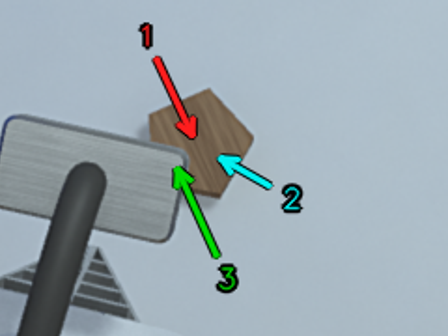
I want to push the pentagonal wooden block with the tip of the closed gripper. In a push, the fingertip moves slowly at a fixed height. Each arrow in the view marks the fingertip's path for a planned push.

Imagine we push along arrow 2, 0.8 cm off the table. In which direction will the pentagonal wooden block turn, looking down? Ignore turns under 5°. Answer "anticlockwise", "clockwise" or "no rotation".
no rotation
